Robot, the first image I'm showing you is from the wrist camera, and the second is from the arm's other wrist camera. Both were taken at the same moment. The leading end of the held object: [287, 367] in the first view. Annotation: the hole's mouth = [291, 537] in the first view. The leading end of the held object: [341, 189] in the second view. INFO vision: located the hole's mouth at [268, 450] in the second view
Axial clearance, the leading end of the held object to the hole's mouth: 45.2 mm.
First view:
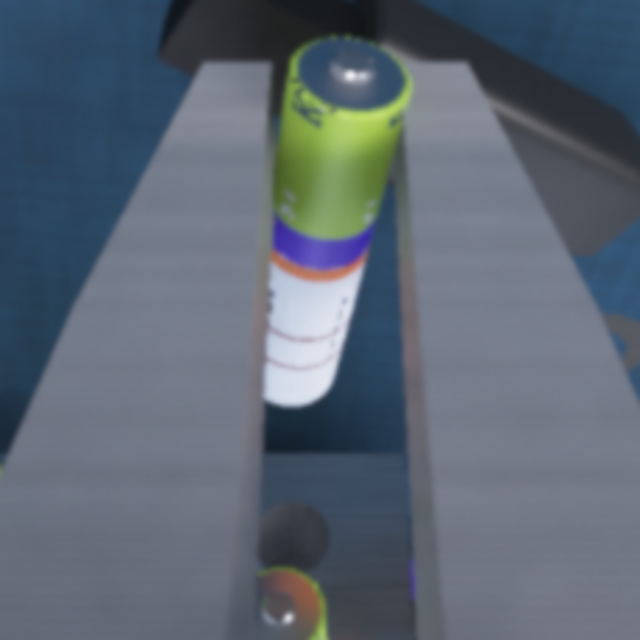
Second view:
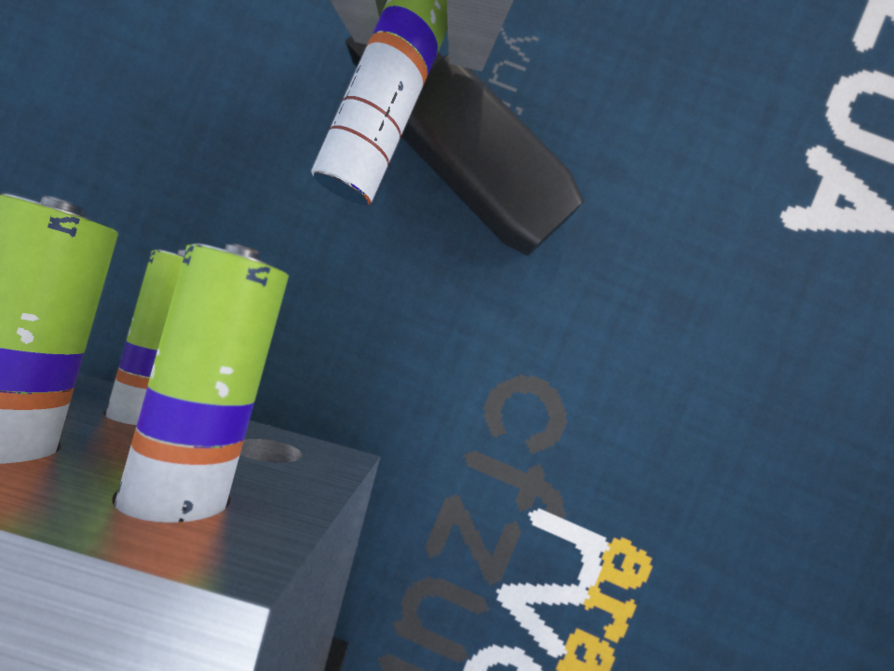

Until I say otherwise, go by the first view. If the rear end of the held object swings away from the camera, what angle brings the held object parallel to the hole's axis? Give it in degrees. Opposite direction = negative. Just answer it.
1
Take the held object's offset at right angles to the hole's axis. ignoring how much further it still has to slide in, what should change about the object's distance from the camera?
make it farther
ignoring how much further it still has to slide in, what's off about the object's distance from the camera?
it's too close
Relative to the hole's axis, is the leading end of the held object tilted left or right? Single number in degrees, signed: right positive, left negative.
-9
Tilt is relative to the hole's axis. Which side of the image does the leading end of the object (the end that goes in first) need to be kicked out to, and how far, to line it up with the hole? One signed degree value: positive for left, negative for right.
-9°
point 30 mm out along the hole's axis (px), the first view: [284, 427]
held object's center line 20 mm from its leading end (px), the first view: [312, 254]
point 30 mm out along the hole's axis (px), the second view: [315, 277]
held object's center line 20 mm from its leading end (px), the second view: [389, 81]
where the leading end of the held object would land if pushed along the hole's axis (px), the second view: [269, 453]
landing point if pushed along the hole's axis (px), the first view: [297, 547]
